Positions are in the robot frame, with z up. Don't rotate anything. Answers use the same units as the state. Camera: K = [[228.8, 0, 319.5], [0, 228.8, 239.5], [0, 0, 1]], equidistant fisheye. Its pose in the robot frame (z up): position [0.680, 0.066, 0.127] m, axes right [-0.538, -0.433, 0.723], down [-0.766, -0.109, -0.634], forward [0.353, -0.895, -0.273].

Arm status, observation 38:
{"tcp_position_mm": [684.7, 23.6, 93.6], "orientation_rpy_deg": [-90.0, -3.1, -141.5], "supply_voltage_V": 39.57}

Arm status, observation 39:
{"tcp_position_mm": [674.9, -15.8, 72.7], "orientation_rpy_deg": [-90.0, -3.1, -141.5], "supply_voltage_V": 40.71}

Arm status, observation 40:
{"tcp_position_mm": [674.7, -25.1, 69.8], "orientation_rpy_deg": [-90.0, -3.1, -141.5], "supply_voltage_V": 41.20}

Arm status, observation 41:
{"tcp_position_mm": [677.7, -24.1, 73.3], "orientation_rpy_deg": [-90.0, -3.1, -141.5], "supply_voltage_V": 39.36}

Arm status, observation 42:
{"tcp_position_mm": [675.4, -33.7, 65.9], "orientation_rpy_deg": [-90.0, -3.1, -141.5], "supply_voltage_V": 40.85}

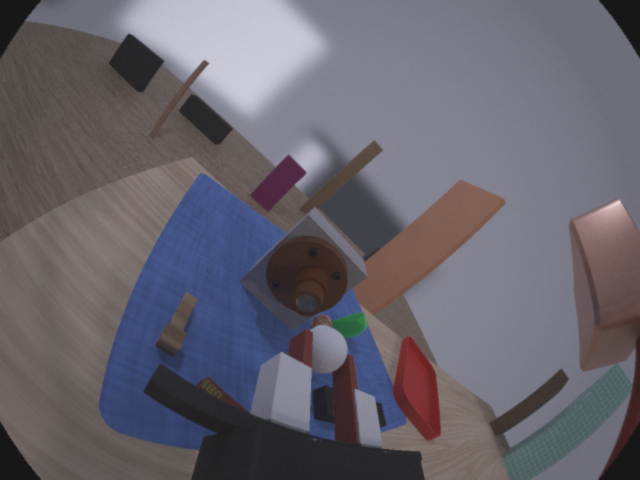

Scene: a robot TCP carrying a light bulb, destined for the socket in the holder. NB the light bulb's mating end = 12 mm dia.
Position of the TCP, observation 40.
[674.7, -25.1, 69.8]
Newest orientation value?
[-90.0, -3.1, -141.5]
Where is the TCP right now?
[675.4, -33.7, 65.9]
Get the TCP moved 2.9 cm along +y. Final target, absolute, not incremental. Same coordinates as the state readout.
[675.4, -4.7, 65.9]
